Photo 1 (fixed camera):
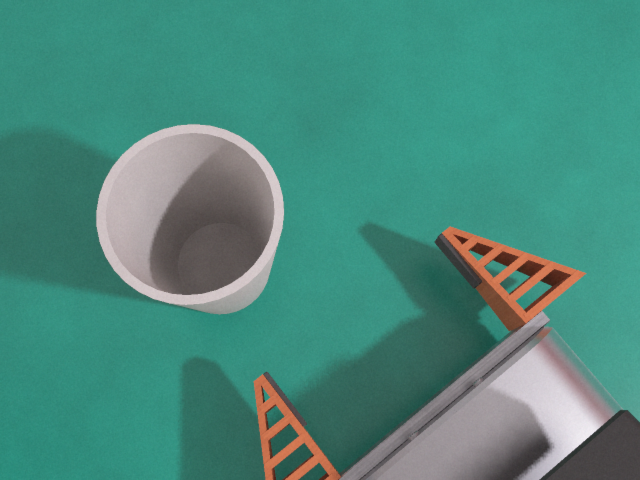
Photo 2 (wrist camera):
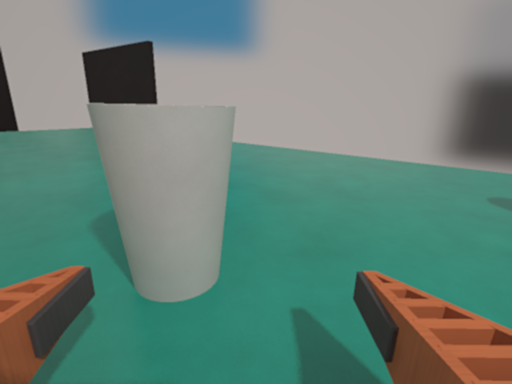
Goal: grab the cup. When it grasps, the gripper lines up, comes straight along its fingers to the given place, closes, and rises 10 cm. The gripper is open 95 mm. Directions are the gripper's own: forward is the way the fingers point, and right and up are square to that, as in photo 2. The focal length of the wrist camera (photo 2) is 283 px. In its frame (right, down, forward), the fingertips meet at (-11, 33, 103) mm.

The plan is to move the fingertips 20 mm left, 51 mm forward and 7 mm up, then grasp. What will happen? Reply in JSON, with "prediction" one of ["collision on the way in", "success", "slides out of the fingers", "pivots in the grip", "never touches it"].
{"prediction": "success"}

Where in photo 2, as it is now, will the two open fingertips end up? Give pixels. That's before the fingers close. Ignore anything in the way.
(106, 211) and (286, 214)

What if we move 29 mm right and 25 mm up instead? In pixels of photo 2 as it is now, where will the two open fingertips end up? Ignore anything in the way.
(169, 217) and (449, 222)

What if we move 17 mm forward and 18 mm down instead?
(122, 291) and (337, 295)

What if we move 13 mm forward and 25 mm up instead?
(103, 204) and (350, 208)
